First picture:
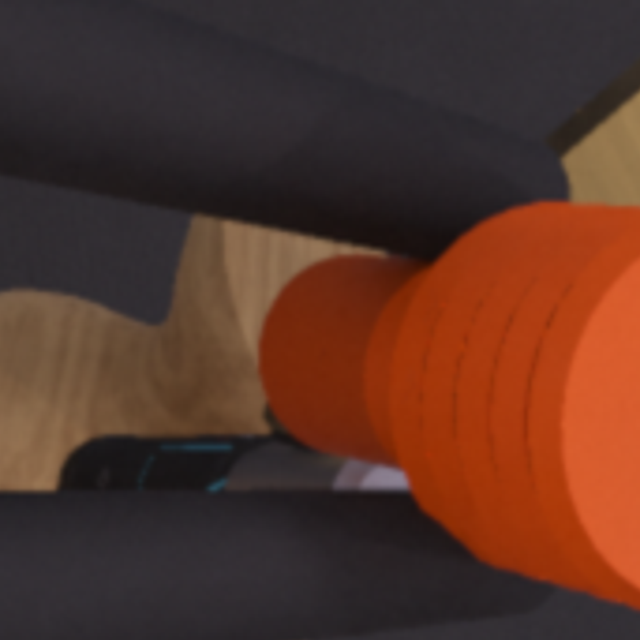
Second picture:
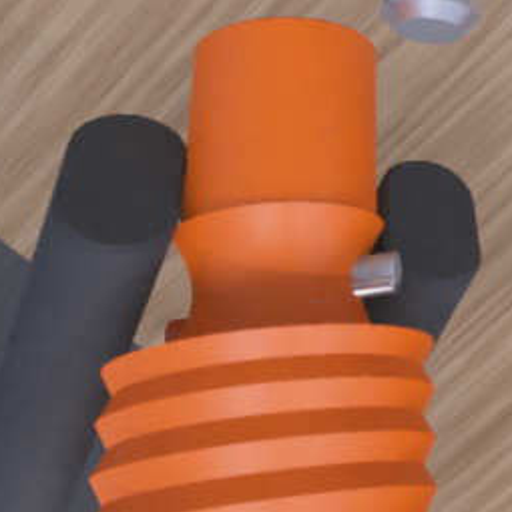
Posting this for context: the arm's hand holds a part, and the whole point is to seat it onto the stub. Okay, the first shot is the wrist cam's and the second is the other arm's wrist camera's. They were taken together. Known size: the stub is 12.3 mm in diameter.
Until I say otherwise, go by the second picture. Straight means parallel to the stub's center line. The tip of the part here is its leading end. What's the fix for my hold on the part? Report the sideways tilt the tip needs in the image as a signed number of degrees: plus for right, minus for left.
8°
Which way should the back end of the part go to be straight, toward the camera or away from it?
Away from the camera, by 4°.
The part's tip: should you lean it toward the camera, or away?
toward
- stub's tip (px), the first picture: (396, 503)
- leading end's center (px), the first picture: (355, 355)
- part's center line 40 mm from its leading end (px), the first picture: (593, 396)
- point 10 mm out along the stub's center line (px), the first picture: (440, 506)
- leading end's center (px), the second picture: (287, 52)
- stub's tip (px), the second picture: (429, 31)
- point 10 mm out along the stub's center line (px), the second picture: (419, 108)
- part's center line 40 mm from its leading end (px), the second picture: (274, 407)
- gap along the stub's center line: 4.0 mm
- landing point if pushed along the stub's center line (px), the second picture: (293, 22)
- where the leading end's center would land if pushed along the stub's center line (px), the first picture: (339, 356)
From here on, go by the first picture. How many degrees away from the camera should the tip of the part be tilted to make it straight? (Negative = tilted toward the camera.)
5°
